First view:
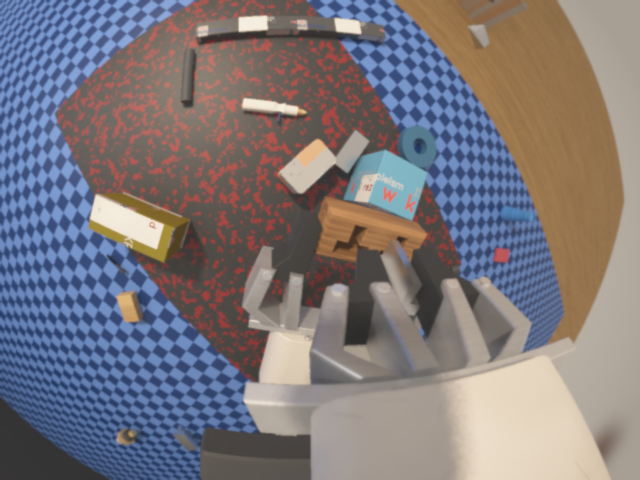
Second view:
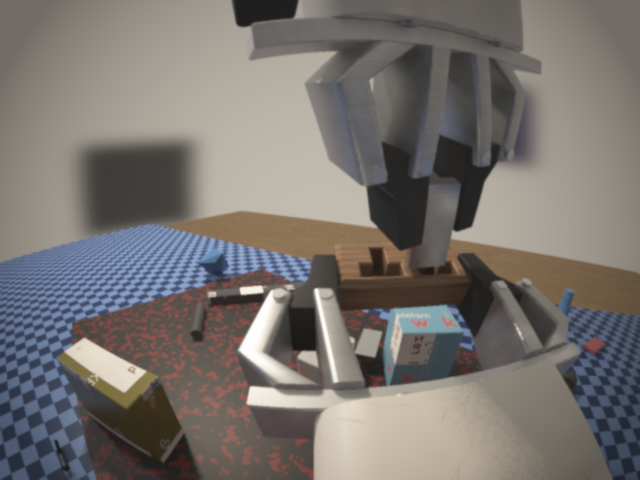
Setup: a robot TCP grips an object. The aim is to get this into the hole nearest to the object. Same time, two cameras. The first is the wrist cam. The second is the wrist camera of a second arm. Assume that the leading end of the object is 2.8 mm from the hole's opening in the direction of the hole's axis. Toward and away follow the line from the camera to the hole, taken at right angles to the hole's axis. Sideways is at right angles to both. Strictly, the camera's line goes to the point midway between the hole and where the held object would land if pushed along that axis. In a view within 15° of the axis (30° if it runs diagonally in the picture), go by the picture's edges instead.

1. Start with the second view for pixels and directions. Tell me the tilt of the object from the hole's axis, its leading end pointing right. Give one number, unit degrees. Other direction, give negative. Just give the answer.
5
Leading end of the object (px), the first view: (387, 252)
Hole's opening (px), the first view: (396, 252)
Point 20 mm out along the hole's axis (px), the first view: (410, 275)
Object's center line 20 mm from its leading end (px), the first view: (398, 275)
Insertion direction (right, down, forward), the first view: [-0.11, -0.51, 0.85]
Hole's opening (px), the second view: (433, 259)
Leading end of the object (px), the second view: (421, 254)
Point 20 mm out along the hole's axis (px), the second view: (445, 220)
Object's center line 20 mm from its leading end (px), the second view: (427, 214)
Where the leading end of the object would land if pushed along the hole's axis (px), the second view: (419, 259)
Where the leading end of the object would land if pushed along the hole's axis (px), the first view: (386, 249)
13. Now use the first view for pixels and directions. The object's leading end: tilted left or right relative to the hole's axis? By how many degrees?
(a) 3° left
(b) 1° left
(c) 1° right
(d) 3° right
d
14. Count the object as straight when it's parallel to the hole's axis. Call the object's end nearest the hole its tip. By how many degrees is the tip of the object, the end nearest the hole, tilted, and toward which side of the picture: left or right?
3° to the right
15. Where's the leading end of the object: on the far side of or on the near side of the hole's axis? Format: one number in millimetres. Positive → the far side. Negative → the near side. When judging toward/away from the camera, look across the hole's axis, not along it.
-5
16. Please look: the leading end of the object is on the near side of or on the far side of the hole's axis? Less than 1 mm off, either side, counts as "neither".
Near side
